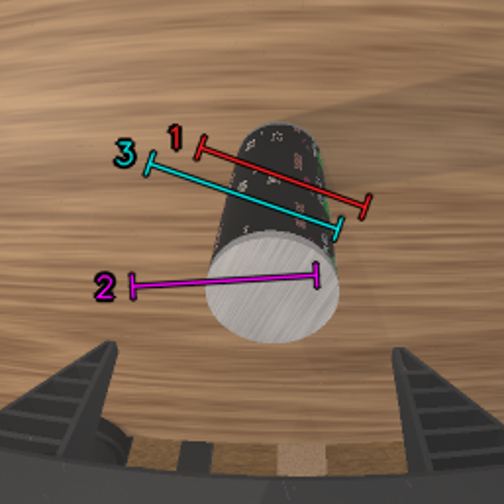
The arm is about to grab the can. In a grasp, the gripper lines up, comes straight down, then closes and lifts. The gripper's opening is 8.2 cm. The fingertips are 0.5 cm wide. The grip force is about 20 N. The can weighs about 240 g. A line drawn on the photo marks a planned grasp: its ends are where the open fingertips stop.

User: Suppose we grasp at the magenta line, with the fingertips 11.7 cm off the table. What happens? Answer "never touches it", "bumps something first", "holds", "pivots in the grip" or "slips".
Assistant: bumps something first
